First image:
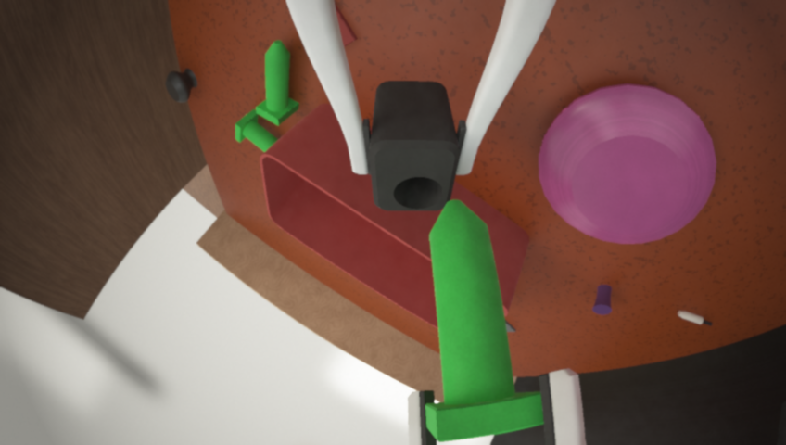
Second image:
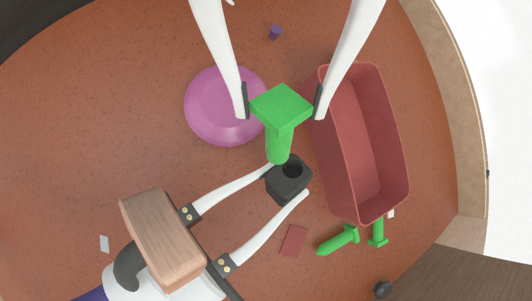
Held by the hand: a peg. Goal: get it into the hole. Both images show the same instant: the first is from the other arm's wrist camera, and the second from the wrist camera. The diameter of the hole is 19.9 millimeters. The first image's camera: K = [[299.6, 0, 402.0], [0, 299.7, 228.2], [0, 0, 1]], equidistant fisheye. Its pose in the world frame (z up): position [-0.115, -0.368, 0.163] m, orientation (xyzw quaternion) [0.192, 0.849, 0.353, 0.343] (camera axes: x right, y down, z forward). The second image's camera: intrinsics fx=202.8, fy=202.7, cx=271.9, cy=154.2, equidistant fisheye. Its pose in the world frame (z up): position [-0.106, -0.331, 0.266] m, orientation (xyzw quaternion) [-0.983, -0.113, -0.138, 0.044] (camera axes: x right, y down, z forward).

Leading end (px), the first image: (453, 204)
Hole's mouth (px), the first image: (418, 193)
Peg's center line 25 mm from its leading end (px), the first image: (464, 271)
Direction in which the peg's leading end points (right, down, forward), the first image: [-0.05, -0.86, 0.51]
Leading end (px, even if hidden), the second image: (276, 160)
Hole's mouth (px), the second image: (292, 168)
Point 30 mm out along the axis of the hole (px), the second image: (296, 154)
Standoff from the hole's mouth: 13.2 mm
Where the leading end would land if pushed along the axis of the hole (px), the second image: (276, 166)
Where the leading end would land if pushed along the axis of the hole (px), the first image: (450, 176)
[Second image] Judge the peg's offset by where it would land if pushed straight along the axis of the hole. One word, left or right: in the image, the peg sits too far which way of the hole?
left
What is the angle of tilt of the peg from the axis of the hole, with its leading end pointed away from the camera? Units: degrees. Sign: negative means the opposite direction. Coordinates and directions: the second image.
-3.5
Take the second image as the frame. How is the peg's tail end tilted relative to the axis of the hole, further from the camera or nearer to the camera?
Further
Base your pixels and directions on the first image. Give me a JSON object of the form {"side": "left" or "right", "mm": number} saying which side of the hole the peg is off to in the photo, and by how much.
{"side": "right", "mm": 12.9}
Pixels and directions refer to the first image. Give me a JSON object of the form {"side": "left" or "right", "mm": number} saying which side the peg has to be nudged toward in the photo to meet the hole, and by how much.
{"side": "left", "mm": 12.9}
